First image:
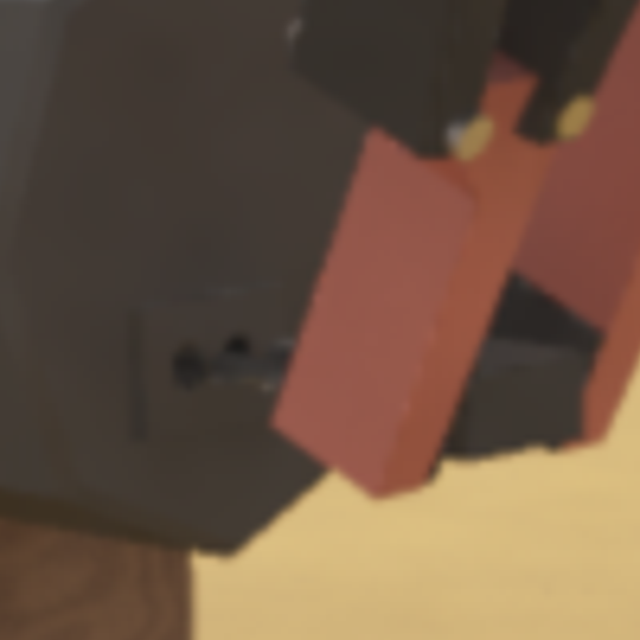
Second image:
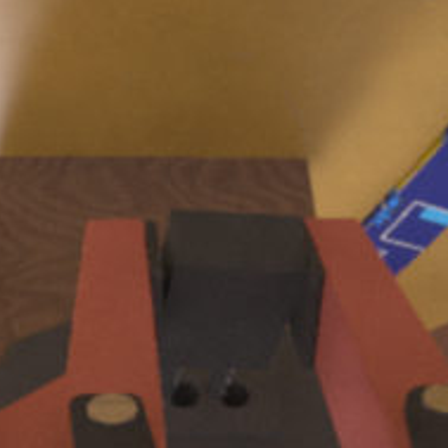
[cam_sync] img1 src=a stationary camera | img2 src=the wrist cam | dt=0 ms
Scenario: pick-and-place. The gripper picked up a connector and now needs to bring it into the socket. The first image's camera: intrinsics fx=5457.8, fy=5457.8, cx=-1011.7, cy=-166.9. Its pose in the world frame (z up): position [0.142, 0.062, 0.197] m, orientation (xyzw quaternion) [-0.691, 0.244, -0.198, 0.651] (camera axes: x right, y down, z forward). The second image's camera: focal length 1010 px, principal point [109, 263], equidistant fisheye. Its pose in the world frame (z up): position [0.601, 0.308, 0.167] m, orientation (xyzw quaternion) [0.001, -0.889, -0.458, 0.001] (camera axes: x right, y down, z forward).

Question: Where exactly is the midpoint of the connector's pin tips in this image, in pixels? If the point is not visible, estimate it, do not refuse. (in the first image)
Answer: [248, 361]
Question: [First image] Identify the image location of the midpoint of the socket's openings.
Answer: [215, 362]
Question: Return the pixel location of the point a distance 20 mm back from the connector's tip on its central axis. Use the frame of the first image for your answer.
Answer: [387, 384]
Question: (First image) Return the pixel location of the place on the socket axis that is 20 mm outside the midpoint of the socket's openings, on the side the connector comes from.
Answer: [365, 383]
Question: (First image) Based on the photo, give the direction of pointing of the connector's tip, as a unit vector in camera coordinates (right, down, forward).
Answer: [-0.52, -0.04, 0.85]
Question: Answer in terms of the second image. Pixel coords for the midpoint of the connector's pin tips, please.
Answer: [190, 387]
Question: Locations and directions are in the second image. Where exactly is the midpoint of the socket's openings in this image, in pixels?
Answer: [209, 393]
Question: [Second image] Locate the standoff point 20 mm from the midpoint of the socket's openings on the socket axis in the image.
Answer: [221, 327]
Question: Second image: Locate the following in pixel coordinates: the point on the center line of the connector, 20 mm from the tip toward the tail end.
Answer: [213, 320]
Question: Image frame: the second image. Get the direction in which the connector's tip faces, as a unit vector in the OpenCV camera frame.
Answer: [-0.09, 0.58, 0.81]
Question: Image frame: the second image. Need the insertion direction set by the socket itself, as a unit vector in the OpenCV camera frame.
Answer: [0.00, 0.58, 0.81]
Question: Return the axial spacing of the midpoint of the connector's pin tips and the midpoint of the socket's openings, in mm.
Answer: 2
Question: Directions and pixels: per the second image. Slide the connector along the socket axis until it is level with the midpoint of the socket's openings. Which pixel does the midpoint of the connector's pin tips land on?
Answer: [189, 393]
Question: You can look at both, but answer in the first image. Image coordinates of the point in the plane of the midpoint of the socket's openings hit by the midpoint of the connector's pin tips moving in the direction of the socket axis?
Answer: [235, 359]
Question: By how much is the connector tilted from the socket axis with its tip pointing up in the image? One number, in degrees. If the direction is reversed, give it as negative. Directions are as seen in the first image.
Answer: 1
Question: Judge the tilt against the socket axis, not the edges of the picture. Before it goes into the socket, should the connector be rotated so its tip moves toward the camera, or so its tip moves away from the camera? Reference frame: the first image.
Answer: It should be rotated so its tip moves toward the camera.
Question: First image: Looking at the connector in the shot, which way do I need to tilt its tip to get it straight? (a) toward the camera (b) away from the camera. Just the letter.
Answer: a
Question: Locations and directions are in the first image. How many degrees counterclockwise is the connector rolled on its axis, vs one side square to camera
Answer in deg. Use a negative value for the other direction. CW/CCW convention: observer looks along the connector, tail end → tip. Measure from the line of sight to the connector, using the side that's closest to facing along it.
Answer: 15
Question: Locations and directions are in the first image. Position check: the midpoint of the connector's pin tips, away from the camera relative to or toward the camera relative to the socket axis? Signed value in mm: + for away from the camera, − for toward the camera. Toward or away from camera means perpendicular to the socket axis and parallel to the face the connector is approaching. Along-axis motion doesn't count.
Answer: 3
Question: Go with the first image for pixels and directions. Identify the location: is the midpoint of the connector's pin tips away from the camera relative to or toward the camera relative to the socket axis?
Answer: away
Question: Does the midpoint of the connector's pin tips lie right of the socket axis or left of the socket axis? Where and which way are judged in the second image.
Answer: left
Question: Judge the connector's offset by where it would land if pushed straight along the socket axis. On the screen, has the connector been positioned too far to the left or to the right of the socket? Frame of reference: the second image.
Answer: It has been positioned too far to the left.
